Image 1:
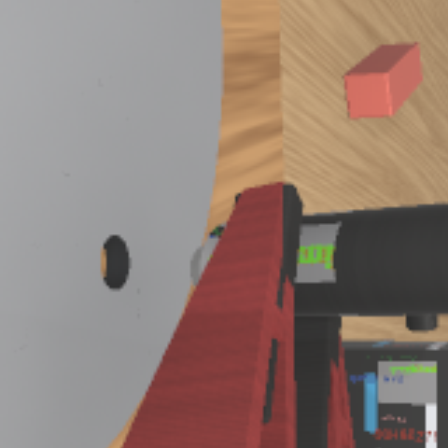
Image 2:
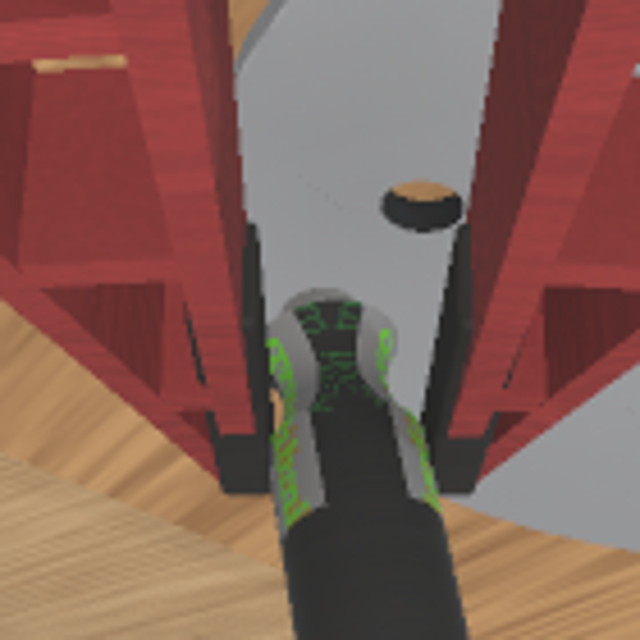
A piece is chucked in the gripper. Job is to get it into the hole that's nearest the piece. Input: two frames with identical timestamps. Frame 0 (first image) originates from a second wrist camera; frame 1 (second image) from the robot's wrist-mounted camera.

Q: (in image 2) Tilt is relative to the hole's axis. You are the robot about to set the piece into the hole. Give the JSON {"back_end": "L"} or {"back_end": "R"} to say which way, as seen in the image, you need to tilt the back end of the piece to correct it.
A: {"back_end": "L"}
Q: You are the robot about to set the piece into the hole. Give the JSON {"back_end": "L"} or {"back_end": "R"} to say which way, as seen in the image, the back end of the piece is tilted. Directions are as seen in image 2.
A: {"back_end": "R"}
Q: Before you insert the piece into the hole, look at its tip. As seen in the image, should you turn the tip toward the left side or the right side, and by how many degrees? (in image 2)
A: The right side, 11 degrees
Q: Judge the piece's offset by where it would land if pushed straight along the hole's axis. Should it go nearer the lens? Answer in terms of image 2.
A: Yes
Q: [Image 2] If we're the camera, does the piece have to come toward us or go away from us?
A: toward us
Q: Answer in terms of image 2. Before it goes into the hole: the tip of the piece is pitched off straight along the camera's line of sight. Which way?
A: Away from the lens
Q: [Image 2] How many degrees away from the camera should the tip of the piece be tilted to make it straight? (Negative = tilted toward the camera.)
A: -7°
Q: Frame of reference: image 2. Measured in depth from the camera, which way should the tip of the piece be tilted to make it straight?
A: Toward the camera
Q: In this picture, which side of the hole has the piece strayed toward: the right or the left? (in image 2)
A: It has strayed toward the left.
